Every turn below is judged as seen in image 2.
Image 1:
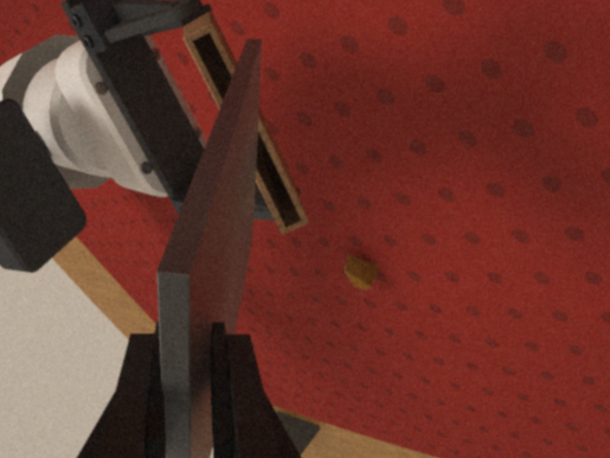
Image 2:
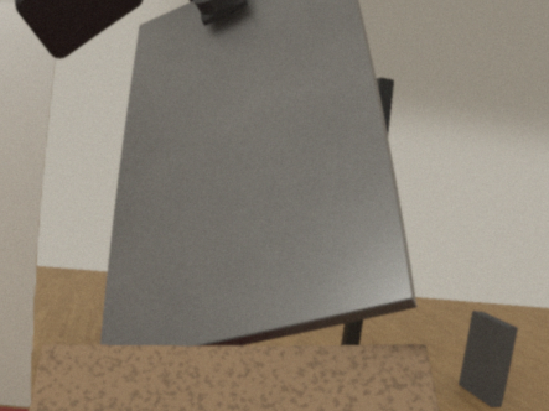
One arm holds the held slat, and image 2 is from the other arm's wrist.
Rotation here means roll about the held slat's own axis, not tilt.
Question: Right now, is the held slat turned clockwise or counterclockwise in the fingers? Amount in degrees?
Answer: 0°
